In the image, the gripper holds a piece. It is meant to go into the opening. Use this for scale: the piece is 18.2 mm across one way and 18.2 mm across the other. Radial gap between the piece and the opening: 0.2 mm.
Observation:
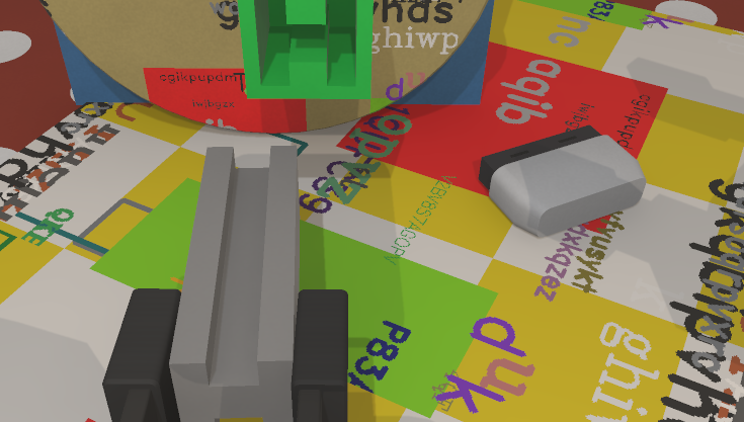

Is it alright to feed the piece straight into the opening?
Not yet. Tilt the piece's back end 5° away from the camera, pivoting on its tip. Shift the piece 7.1 mm right and 32.4 mm towards the camera. Then push it straight in.
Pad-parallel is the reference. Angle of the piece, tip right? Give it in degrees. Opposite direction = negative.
-2
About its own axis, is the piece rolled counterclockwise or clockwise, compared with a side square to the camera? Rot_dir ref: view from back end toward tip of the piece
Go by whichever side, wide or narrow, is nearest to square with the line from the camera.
counterclockwise
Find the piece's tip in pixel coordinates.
(255, 182)
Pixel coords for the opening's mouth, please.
(306, 43)
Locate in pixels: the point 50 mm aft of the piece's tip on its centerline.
(240, 359)
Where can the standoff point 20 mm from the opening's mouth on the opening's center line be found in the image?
(302, 104)
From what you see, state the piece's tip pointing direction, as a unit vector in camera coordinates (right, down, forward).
[-0.05, -0.63, 0.77]
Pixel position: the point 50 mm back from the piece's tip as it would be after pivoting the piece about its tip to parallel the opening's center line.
(229, 374)
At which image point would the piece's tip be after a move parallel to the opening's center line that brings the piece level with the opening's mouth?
(256, 172)
